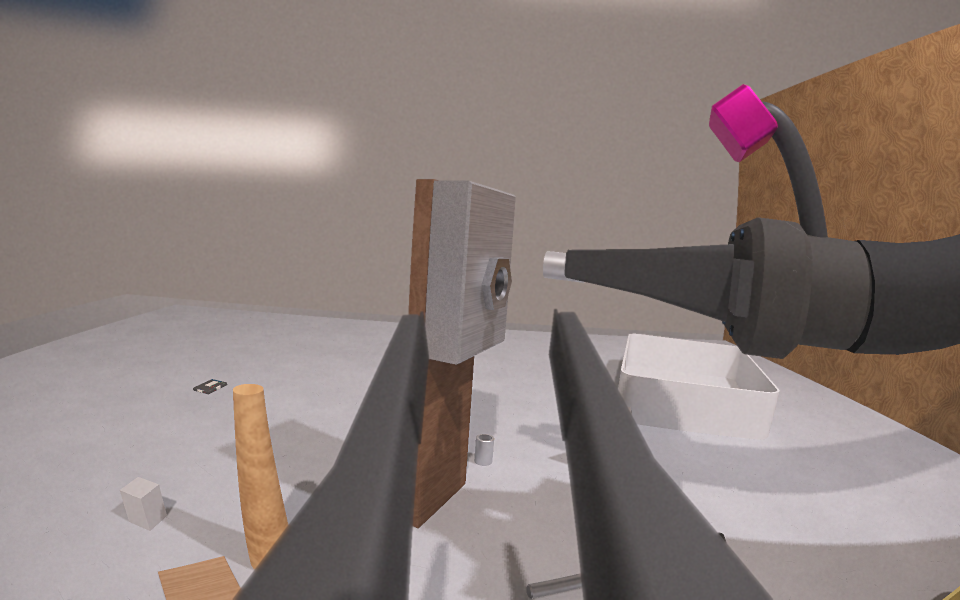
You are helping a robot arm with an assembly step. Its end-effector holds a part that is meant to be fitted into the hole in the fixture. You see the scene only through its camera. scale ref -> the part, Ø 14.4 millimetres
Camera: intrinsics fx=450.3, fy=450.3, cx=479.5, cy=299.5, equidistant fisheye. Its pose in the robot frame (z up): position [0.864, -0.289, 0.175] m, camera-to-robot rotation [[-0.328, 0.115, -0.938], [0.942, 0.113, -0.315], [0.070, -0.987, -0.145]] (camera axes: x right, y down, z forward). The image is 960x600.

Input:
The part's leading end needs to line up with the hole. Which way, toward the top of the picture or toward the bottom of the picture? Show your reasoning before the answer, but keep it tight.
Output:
Leading end at (546, 264), hole at (501, 283)
Gap along the axis ≈ 24.5 mm
Pushed straight in, it lands at (503, 260)
Its miss has a component of 23.6 px toward the top of the picture
Scale that way ≈ 1.81 px/mm
Offset = 23.6 / 1.81 = 13.0 mm
Final answer: Down

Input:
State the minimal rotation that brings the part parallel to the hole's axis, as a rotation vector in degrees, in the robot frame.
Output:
[1, 0, -4]

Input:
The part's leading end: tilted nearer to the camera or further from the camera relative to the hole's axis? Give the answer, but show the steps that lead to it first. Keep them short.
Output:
If it were straight, the part would be seen about 74° from end-on
It's seen about 78° from end-on
Its tail end leans 78 - 74 = 4° further from the camera, so its leading end points nearer to the camera
Final answer: Nearer

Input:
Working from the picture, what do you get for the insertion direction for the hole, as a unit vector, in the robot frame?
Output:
[-0.10, -1.00, 0.00]

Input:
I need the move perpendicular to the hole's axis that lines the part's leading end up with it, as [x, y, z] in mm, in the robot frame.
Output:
[0.3, 0.0, -13.1]

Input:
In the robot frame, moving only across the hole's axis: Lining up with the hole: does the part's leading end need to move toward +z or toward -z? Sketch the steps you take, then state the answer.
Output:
Move toward the bottom of the picture ≈ 13.0 mm, along [0.09, -0.01, -1.00]
Move further from the camera ≈ 0.8 mm, along [-0.99, 0.10, -0.09]
z: 13.0 × -1.0 + 0.8 × -0.09 = -13.1 mm
Final answer: -z

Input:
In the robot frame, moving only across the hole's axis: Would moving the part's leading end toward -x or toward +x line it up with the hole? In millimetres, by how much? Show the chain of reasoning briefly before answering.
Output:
Move toward the bottom of the picture ≈ 13.0 mm, along [0.09, -0.01, -1.00]
Move further from the camera ≈ 0.8 mm, along [-0.99, 0.10, -0.09]
x: 13.0 × 0.09 + 0.8 × -0.99 = 0.4 mm
Final answer: 0.4 mm +x
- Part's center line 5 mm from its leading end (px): (555, 265)
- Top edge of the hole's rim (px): (503, 269)
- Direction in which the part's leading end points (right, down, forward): [-0.93, -0.14, 0.34]
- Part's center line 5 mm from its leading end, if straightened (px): (555, 265)
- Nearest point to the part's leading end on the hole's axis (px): (543, 288)
